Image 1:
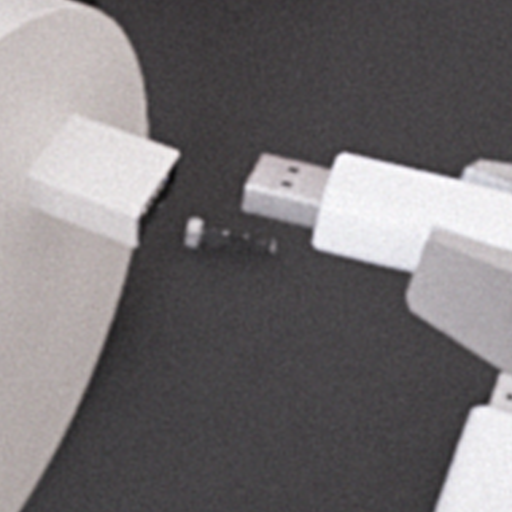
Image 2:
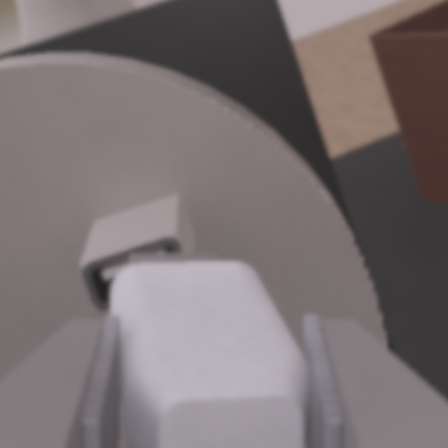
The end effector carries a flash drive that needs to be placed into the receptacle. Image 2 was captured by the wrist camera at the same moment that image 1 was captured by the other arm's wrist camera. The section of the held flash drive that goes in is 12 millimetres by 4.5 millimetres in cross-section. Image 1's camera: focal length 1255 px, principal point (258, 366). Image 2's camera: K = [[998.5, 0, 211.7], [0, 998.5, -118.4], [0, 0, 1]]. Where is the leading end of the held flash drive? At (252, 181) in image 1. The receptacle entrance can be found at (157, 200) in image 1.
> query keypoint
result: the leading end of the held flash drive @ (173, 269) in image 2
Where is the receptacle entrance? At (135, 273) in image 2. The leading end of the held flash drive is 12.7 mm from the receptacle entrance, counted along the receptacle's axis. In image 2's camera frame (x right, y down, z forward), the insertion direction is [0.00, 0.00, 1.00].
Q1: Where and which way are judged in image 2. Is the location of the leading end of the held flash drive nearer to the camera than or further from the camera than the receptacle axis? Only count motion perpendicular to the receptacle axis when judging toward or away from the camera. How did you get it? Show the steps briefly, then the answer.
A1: Image 2: leading end at (173, 269), receptacle at (135, 273)
Image 1: leading end at (252, 181), receptacle at (157, 200)
Let g be the gap along the axis, d the offset away from image 2's camera, and s the offset to the right in image 2
s ≈ 5.2 mm
In image 2 it looks -1.4 mm out along the axis: 0.37 g + 0.93 d - 0.04 s = -1.4
In image 1 it looks 12.8 mm out along the axis: 0.95 g + 0.12 d + 0.28 s = 12.8
Solving: g = 12.7 mm, d = -6.4 mm
=> nearer
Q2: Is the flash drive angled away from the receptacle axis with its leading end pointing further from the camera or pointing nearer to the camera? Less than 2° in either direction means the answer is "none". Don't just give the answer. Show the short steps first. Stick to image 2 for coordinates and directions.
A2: Leading end at (173, 269)
30 mm back along its center line: (206, 366)
If it were straight, that would be at (162, 381)
The difference has a component of 19.0 px nearer to the camera
At about 9.57 px/mm, that's 19.0 / 9.57 = 2.0 mm
Its tail end leans asin(2.0 / 30) = 4° that way, so its leading end points further from the camera
=> further
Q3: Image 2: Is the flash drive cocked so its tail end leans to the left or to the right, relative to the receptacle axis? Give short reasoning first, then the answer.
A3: Leading end at (173, 269)
30 mm back along its center line: (206, 366)
If it were straight, that would be at (162, 381)
The difference has a component of 41.8 px to the right
At about 9.57 px/mm, that's 41.8 / 9.57 = 4.4 mm
Its tail end leans asin(4.4 / 30) = 8° that way, so its leading end points to the left
=> right
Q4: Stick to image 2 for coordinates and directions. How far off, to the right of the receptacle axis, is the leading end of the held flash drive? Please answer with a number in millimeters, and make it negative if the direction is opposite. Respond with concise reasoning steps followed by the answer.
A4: Leading end at (173, 269), receptacle at (135, 273)
Gap along the axis ≈ 12.7 mm
Pushed straight in, it lands at (177, 235)
Its miss has a component of 35.2 px to the right
Scale that way ≈ 6.8 px/mm
Offset = 35.2 / 6.8 = 5.2 mm
=> 5.2
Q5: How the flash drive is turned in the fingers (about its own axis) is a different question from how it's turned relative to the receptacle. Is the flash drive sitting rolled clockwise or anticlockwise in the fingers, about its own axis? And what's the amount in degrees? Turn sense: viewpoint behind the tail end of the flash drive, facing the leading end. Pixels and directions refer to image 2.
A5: 2° clockwise
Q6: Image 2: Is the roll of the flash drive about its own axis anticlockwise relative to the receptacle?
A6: no
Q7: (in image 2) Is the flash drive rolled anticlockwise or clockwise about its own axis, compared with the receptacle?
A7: clockwise
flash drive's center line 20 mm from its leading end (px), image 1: (377, 211)
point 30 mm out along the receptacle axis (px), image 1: (334, 267)
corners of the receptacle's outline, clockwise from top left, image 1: (175, 162), (175, 185), (139, 238), (139, 215)
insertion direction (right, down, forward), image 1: [-0.91, -0.37, 0.18]
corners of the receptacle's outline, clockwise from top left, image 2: (89, 270), (171, 243), (182, 276), (100, 303)
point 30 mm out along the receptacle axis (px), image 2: (116, 374)
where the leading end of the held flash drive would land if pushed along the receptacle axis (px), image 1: (179, 154)
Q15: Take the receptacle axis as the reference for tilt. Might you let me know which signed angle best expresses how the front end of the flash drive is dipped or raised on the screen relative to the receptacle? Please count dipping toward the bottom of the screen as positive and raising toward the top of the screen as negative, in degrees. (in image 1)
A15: +7°
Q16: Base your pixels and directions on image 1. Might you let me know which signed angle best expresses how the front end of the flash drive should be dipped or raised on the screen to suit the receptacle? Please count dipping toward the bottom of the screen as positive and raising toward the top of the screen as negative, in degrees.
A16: -7°
